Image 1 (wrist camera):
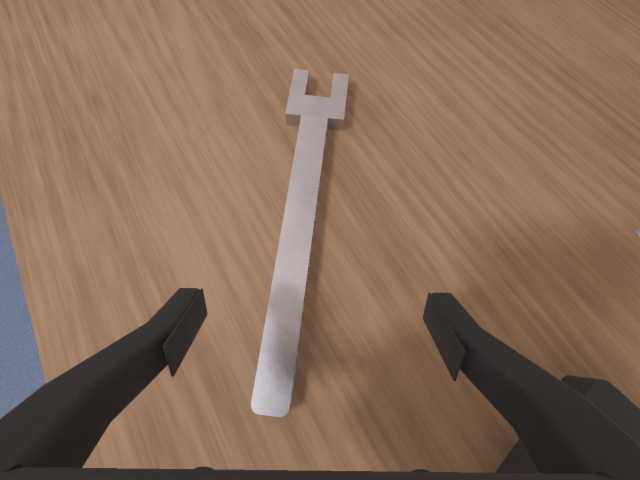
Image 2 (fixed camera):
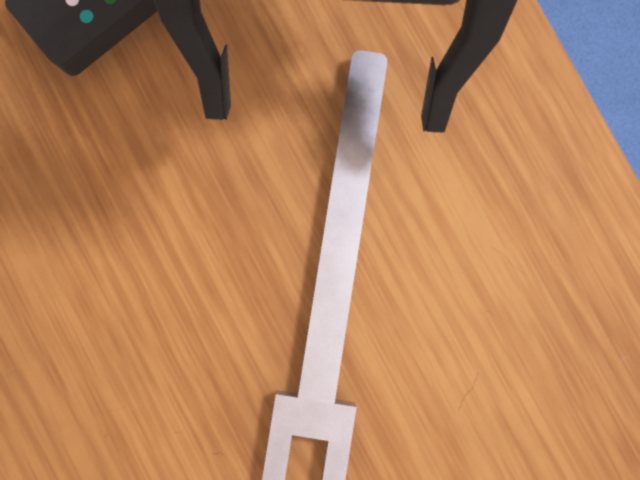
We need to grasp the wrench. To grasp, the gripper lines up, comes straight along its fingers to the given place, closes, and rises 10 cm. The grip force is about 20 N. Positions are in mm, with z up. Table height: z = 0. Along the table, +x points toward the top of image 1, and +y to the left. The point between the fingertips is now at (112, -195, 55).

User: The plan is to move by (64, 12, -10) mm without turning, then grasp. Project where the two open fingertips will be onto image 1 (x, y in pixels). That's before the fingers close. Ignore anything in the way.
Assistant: (205, 176) and (378, 180)

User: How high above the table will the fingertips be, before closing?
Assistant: 46 mm

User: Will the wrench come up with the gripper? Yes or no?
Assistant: No
